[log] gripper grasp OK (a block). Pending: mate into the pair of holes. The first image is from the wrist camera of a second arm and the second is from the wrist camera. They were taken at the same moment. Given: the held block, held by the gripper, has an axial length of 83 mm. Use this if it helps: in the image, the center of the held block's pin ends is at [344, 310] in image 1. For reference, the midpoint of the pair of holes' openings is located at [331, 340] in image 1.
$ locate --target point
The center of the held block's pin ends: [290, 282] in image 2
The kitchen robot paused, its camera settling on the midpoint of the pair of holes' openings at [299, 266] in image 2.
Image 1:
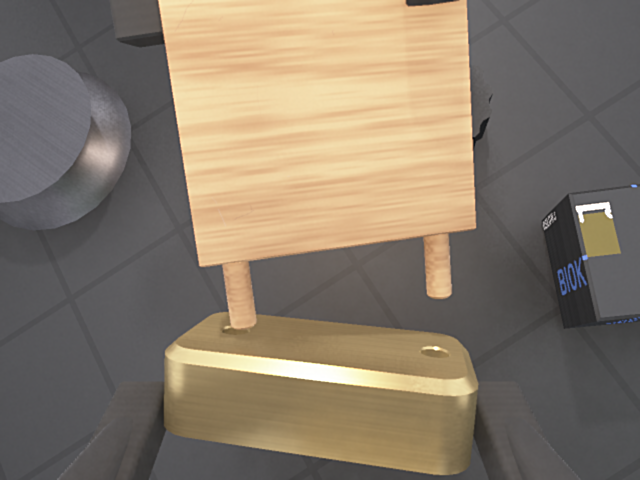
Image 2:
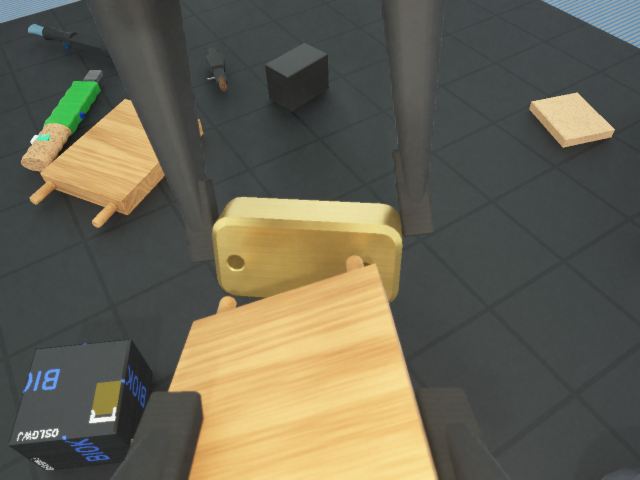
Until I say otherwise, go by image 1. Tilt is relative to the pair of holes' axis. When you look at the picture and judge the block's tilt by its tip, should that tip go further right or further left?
The tip should go further left.
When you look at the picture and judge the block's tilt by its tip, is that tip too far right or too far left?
The tip is too far right.
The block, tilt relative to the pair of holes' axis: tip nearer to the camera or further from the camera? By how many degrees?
4.3° further
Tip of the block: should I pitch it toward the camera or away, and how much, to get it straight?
Toward, 4.3°
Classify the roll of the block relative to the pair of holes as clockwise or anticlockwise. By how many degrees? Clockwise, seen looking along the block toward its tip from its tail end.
19.4° anticlockwise
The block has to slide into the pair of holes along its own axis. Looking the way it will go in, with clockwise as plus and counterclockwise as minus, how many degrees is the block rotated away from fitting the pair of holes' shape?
-19.4°
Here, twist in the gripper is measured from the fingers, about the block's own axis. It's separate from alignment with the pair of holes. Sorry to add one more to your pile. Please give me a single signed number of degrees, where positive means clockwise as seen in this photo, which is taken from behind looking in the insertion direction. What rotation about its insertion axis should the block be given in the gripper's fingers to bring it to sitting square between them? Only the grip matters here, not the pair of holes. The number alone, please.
19.4
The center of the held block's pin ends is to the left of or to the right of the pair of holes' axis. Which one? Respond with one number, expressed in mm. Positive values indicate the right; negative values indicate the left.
2
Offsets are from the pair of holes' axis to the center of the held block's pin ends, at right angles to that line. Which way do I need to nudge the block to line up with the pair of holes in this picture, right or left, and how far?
Left, 2 mm
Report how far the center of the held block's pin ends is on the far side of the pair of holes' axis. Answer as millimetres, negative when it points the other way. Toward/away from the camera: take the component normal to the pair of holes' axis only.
2
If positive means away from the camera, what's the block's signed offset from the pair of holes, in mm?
+2 mm
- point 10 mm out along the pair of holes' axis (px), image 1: [334, 291]
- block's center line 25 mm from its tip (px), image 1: [332, 187]
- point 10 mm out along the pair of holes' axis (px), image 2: [294, 285]
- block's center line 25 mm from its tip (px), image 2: [287, 329]
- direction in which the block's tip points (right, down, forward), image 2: [-0.02, -0.41, 0.91]
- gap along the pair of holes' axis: 6 mm
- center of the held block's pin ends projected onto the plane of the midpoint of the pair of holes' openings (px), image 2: [293, 272]
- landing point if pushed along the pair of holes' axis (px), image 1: [342, 338]
